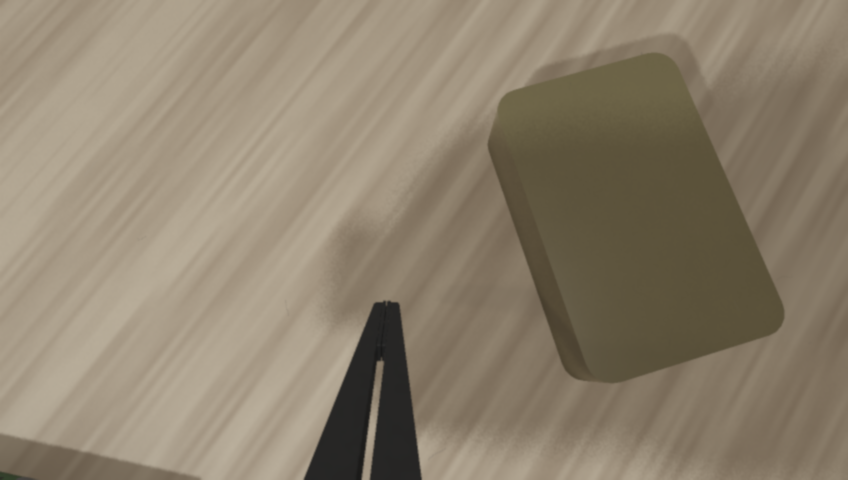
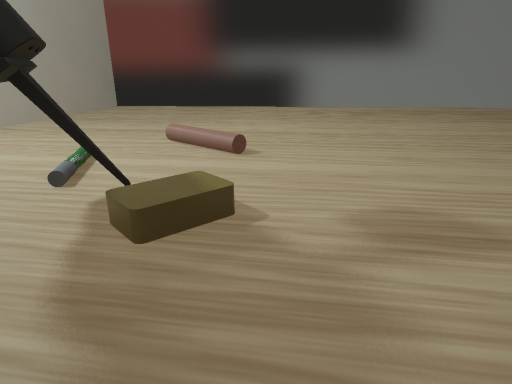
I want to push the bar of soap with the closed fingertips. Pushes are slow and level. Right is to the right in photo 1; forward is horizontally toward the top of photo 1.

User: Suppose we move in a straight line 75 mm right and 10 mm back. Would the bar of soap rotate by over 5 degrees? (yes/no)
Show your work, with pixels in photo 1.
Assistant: The push goes from (387, 307) to (662, 345).
In photo 1, it goes mostly right.
The center of mass is at (619, 218).
The push's line passes below the center of mass.
Pushing right, below the center of mass, turns it counterclockwise.
Answer: yes

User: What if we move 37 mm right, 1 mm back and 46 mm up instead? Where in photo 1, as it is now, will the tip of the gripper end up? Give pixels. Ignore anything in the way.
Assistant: (561, 286)

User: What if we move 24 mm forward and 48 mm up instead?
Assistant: (373, 162)

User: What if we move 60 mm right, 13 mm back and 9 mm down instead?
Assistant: (597, 358)
